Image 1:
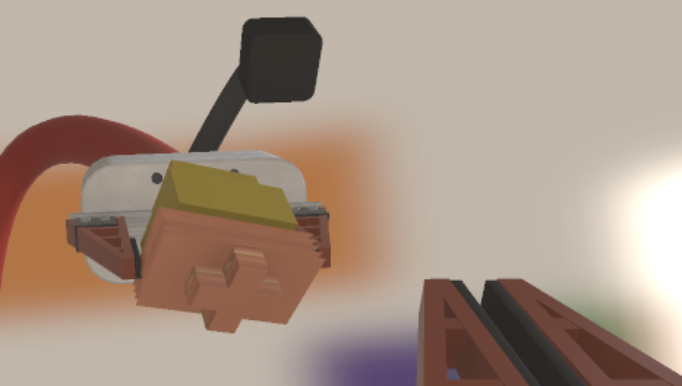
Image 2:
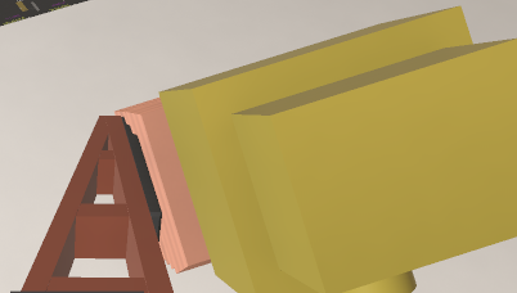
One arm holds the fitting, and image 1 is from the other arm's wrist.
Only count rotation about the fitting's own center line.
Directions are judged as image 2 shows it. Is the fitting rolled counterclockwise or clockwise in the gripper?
Counterclockwise
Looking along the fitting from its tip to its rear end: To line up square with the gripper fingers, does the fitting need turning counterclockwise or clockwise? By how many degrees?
17 deg counterclockwise
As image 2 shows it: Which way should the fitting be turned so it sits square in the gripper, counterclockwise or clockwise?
Clockwise
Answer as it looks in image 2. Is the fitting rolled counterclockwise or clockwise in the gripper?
Counterclockwise
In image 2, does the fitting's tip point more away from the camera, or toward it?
Away
